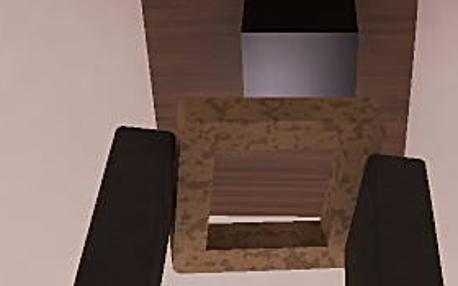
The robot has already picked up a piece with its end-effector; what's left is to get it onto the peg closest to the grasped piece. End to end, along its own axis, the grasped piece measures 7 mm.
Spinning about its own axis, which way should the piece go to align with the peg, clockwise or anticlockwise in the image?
It should go anticlockwise.
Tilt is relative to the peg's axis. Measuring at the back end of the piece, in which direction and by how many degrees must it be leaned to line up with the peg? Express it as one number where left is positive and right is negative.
+11°
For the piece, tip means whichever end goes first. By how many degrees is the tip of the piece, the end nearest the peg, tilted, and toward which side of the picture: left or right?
11° to the left
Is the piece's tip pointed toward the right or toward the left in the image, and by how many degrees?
Toward the left, 11°
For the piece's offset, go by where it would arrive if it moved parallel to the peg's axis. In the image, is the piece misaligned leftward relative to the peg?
Yes
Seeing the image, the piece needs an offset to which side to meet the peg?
The right
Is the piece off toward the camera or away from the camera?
away from the camera
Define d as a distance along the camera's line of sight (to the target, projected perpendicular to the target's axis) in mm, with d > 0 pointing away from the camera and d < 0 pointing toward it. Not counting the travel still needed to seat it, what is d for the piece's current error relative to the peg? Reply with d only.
7
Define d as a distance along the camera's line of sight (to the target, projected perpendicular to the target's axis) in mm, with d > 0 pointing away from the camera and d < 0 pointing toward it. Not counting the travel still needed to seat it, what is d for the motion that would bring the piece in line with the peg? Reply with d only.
-7
